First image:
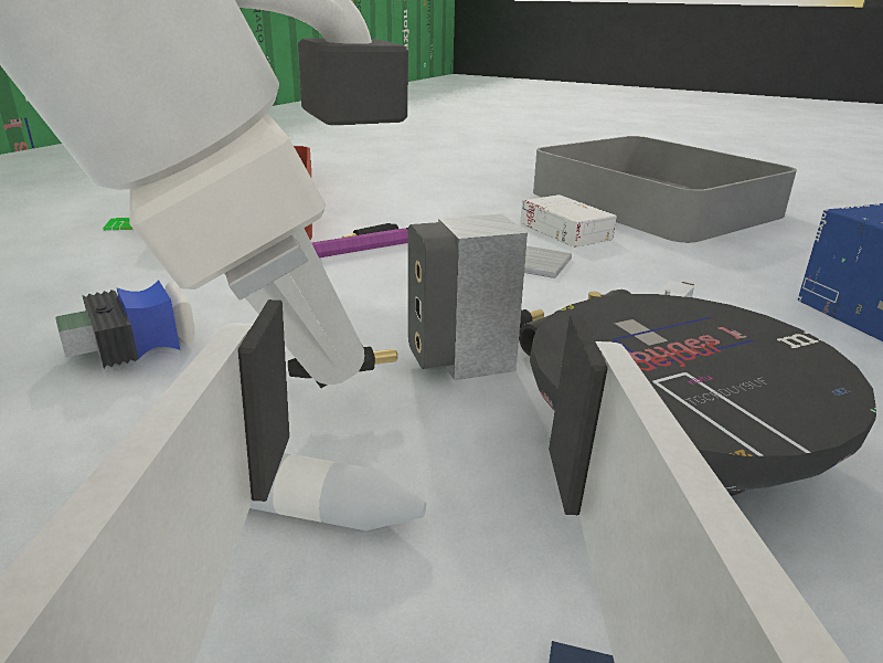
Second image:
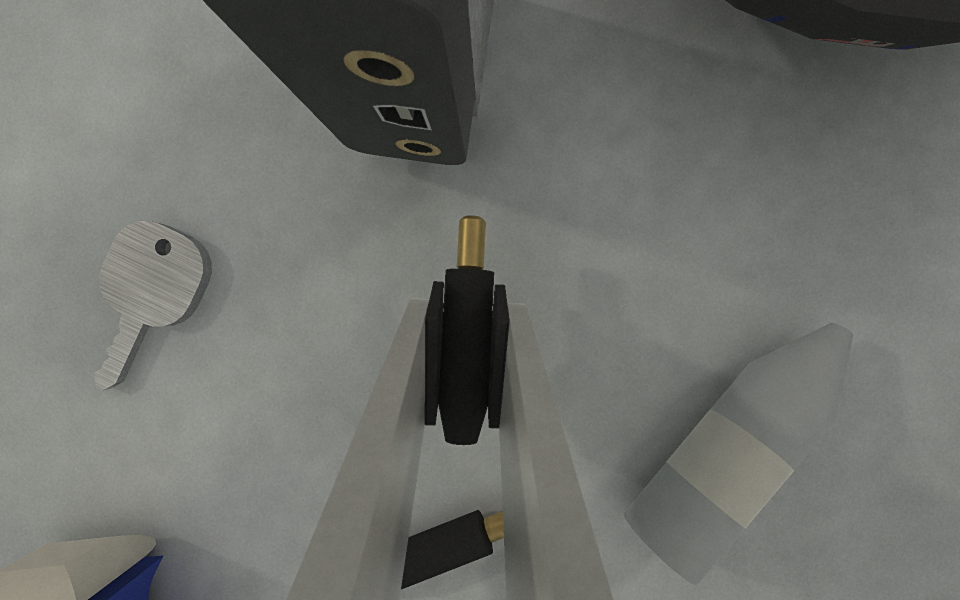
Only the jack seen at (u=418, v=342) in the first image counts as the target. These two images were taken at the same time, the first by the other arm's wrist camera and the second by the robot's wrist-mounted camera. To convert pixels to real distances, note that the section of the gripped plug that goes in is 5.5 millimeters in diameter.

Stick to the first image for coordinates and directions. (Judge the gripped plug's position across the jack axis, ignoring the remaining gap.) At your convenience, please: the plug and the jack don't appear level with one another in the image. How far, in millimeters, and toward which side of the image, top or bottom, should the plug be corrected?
Toward the top, 4.3 mm

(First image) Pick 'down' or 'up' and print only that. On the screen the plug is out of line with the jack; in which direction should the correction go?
up

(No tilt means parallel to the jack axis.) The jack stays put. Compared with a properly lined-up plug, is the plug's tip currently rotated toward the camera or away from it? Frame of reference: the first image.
The tip is rotated 6° away from the camera.

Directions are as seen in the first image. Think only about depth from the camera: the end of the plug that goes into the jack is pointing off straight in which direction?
Away from the camera

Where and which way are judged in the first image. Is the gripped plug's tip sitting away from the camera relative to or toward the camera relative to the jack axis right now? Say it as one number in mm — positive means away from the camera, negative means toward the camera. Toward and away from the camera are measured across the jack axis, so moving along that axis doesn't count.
-13.1
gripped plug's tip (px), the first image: (396, 355)
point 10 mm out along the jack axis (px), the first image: (396, 345)
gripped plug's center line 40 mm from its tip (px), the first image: (301, 366)
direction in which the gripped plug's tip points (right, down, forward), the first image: [0.92, -0.10, 0.38]
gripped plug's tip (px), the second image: (472, 217)
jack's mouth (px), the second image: (418, 147)
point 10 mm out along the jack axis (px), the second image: (411, 195)
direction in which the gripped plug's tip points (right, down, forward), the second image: [0.05, -1.00, 0.05]
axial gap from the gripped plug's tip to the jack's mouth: 13.3 mm
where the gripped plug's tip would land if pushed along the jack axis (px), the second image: (481, 152)
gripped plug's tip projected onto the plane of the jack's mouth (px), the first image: (426, 351)

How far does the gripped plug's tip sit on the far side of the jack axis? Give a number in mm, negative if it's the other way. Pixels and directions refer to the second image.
-4.4

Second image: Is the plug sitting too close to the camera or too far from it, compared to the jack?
Too close
